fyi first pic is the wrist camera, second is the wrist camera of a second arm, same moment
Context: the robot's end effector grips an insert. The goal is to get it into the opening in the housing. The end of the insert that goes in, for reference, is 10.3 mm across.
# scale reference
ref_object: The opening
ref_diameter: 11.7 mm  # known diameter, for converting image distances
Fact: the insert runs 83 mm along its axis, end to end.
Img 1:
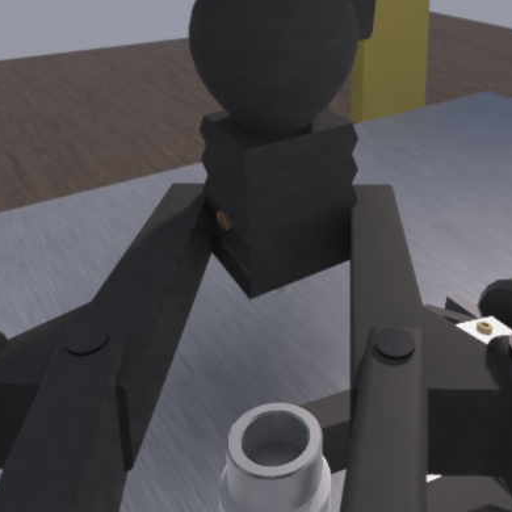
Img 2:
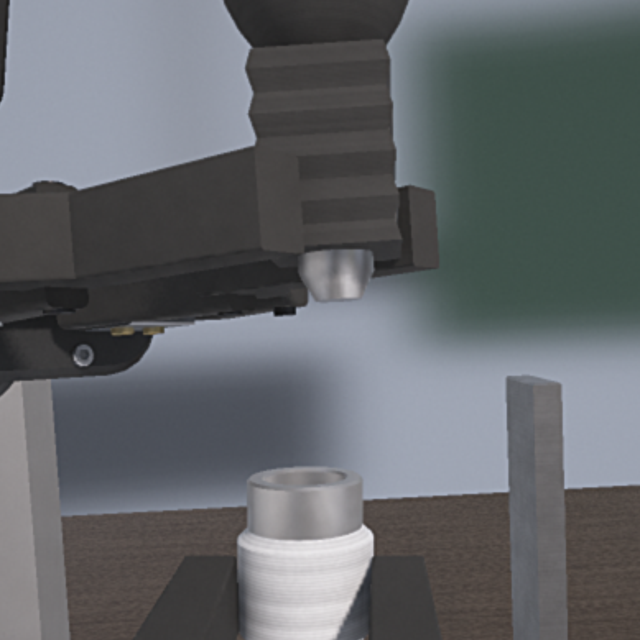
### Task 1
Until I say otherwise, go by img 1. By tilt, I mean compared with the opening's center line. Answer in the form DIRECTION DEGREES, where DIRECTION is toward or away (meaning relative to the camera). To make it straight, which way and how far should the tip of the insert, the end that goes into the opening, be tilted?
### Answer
toward 4
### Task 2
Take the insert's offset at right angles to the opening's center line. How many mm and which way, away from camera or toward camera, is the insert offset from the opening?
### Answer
6.9 mm away from the camera.
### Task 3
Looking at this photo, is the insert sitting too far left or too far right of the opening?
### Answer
It's sitting too far right.
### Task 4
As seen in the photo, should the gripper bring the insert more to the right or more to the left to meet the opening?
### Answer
It should bring it more to the left.
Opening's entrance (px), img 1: (274, 436)
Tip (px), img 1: (281, 281)
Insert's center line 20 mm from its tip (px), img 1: (278, 179)
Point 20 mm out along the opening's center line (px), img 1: (272, 334)
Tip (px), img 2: (338, 300)
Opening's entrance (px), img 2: (305, 476)
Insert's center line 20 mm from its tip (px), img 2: (328, 153)
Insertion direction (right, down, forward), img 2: [0.00, 1.00, 0.08]
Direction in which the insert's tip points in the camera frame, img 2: [0.07, 1.00, 0.04]
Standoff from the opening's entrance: 25.5 mm
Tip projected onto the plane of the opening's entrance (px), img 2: (340, 482)
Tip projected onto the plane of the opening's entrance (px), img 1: (283, 406)
